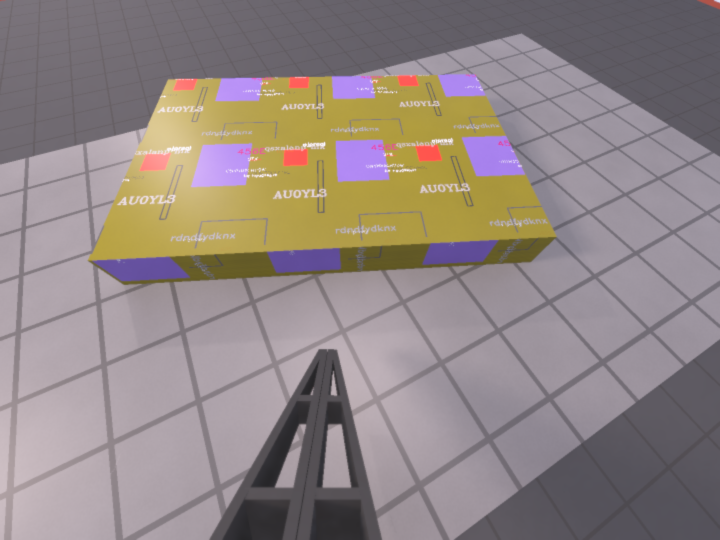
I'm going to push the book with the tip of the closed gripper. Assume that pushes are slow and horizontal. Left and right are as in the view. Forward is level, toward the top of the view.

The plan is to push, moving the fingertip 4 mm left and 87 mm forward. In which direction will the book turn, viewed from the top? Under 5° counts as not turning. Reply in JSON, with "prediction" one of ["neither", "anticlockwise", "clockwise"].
{"prediction": "neither"}

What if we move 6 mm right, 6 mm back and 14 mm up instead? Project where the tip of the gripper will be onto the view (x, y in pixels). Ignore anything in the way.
(340, 360)

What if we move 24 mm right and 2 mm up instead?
(388, 353)
